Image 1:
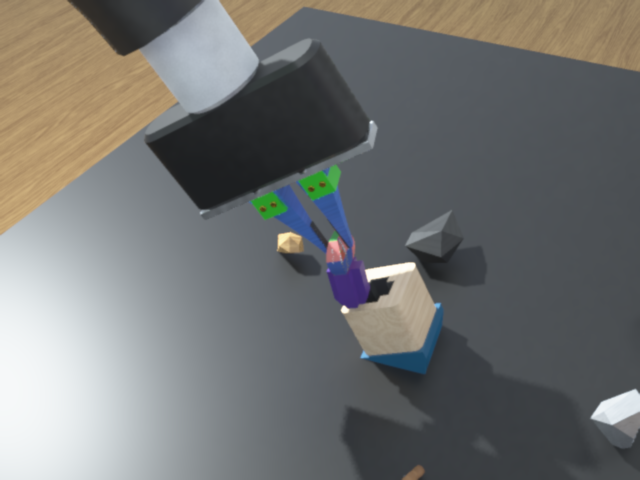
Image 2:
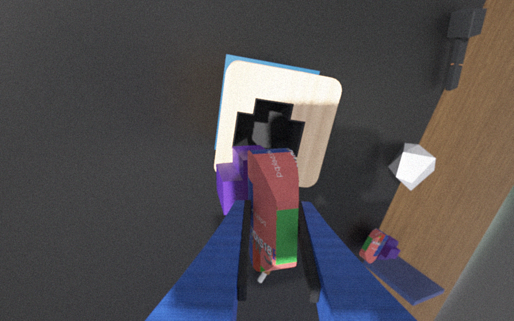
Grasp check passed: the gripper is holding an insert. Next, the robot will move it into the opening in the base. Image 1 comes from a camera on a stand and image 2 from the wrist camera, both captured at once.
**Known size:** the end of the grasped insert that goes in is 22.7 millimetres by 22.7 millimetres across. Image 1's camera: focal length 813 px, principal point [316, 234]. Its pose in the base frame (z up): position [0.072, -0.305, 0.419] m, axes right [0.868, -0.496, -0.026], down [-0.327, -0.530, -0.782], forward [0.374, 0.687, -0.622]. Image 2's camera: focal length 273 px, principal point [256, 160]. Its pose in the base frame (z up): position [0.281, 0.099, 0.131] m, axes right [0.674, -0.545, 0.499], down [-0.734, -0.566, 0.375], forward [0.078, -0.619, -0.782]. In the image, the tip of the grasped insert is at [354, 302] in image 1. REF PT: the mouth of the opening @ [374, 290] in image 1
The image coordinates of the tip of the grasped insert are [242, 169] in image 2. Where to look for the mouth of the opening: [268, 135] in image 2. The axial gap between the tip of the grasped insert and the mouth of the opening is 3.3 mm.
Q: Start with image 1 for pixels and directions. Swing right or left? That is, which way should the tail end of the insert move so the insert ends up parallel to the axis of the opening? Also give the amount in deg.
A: left, 11 deg
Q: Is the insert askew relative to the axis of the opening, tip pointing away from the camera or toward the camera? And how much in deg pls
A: toward, 2 deg
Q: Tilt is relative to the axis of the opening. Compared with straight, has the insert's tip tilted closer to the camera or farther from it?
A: Closer to the camera.
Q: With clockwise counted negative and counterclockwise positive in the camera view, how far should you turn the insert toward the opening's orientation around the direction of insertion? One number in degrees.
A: -9°
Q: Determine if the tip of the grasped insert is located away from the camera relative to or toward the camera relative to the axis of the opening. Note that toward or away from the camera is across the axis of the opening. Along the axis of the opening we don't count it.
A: toward
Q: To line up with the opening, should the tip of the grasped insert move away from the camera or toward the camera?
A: away
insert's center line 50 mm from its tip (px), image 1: [336, 236]
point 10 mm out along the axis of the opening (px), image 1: [368, 278]
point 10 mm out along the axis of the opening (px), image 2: [271, 142]
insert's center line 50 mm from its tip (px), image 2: [284, 229]
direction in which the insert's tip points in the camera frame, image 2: [-0.24, -0.24, 0.94]
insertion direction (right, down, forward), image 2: [-0.08, -0.35, 0.93]
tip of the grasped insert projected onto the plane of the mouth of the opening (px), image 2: [242, 166]
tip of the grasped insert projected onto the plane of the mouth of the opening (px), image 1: [357, 306]
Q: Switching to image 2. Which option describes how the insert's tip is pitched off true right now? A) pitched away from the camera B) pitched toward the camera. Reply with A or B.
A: A
